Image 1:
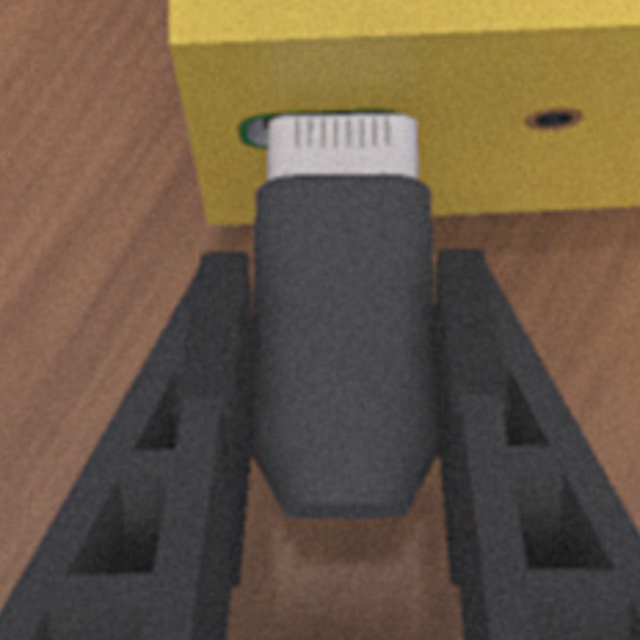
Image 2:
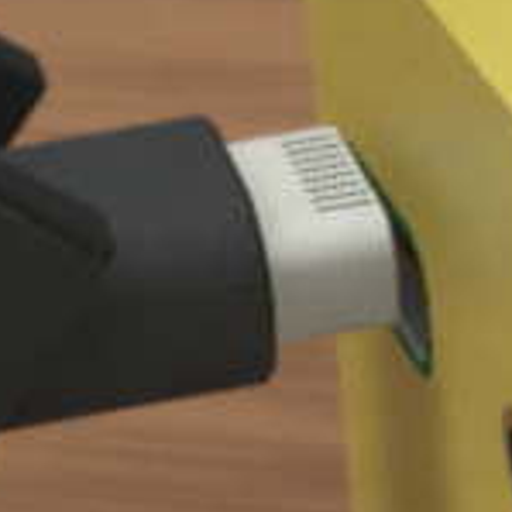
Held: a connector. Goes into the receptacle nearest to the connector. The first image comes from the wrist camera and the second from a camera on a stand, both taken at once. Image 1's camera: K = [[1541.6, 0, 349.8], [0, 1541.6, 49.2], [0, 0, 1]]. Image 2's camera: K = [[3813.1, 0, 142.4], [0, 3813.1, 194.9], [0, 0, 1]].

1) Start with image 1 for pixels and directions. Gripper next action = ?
Tilt the connector's rear end 2° to the right, pivoting on its leading end. Shift the connector 2.5 mm to the left and 4.0 mm further from the camera. Then guide it straight in.
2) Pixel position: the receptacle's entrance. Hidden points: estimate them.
x=321, y=129
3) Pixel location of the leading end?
x=342, y=128
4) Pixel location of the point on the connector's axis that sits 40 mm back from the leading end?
x=345, y=483
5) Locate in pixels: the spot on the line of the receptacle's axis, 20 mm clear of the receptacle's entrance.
x=329, y=293
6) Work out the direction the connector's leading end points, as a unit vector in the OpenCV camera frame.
[-0.01, -0.90, 0.44]
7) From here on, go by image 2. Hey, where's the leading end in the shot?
x=365, y=222
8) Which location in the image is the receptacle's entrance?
x=385, y=257
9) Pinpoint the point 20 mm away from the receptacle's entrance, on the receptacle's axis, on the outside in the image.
x=83, y=319
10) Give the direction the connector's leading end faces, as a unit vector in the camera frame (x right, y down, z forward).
[0.98, -0.17, 0.12]
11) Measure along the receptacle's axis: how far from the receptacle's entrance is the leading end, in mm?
1.7 mm
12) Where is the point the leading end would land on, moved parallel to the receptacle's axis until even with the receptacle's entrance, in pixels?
x=392, y=217
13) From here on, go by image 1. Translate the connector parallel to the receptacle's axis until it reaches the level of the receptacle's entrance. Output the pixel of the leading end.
x=342, y=114
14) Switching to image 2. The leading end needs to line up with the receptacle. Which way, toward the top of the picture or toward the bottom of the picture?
down
